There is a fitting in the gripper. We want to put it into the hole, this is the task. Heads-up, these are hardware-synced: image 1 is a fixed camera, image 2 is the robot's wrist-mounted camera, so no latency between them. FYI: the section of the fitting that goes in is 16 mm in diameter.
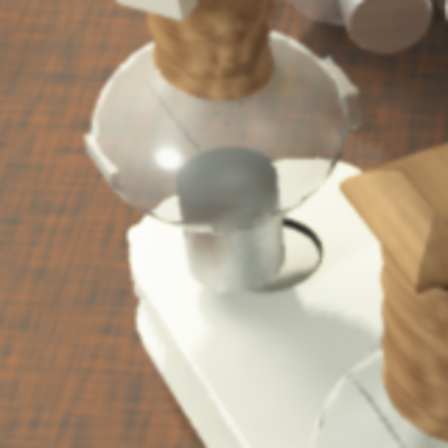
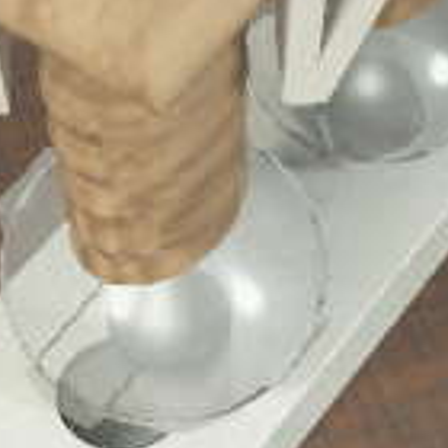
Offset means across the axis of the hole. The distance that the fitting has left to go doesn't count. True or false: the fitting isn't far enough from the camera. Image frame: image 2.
True

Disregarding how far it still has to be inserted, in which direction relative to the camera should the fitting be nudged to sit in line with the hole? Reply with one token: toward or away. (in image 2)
away

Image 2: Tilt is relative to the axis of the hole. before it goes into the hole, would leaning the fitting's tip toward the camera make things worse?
no

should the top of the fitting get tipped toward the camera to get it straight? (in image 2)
no

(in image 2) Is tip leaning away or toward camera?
away

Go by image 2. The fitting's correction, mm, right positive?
-7.5 mm

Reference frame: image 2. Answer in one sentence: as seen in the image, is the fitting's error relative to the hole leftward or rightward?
Its error is rightward.
